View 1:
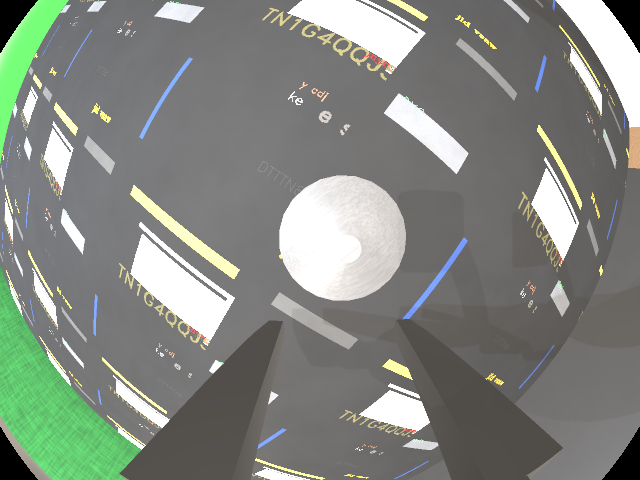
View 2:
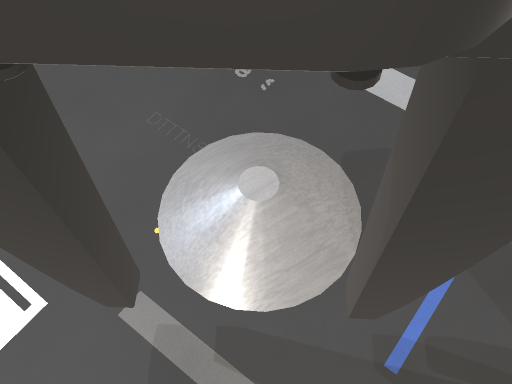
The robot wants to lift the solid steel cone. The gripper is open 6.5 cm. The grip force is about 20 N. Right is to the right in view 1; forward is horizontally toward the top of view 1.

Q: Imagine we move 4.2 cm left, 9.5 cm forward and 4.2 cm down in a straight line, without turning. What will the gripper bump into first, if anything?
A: The solid steel cone
